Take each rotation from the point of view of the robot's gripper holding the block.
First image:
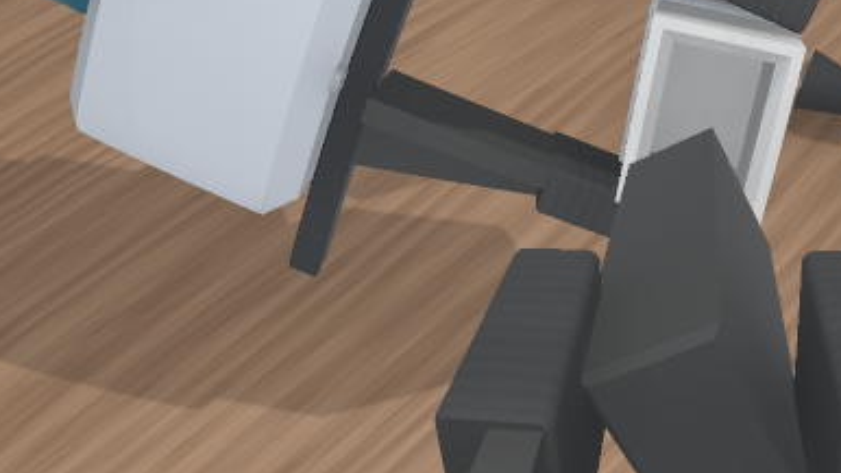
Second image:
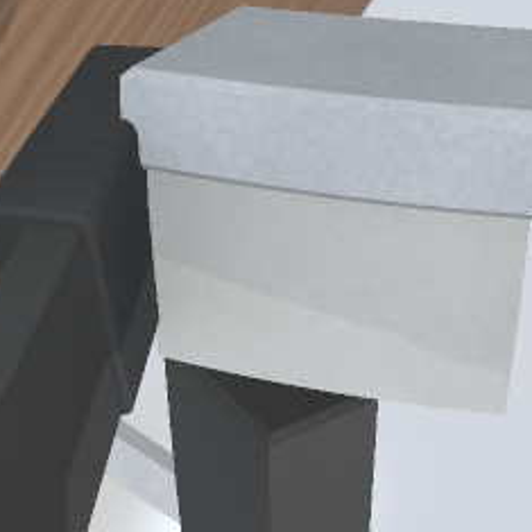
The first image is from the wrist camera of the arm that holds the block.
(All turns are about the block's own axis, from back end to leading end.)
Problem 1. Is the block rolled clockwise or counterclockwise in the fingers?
Counterclockwise
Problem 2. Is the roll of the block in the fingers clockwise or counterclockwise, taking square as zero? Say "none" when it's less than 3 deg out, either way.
Counterclockwise
